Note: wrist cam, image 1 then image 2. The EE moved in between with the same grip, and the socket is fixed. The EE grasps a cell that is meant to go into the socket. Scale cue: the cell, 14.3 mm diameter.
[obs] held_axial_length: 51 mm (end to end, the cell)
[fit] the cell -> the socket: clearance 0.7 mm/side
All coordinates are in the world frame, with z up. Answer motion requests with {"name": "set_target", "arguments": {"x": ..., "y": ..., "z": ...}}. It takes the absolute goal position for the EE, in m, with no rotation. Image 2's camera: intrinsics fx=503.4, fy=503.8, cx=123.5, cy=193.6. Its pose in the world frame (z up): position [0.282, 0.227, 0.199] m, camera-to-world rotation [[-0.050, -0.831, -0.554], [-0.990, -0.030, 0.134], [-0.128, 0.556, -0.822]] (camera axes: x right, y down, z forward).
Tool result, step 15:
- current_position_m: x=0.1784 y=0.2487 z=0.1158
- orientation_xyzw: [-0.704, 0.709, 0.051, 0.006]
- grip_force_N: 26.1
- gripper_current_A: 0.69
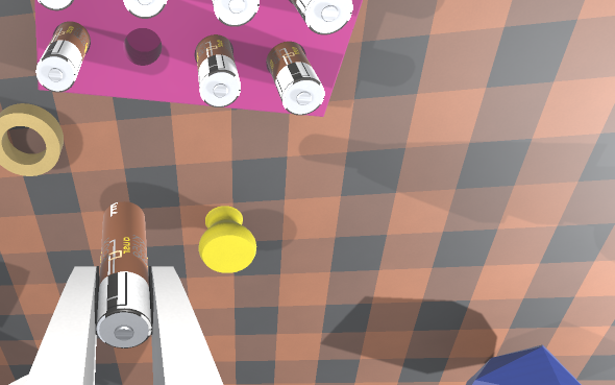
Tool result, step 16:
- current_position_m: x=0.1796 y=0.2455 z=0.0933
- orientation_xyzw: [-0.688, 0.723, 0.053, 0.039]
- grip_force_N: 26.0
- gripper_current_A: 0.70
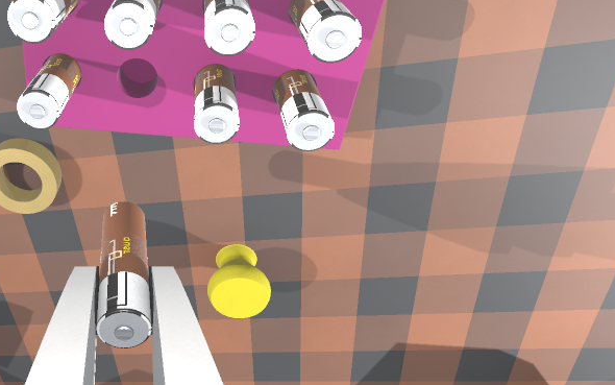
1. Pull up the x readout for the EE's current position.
0.1796
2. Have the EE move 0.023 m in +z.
{"name": "set_target", "arguments": {"x": 0.1796, "y": 0.2455, "z": 0.1163}}
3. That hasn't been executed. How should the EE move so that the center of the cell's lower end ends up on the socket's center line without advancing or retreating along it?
{"name": "set_target", "arguments": {"x": 0.2122, "y": 0.2447, "z": 0.0933}}
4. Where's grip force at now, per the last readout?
26.0 N
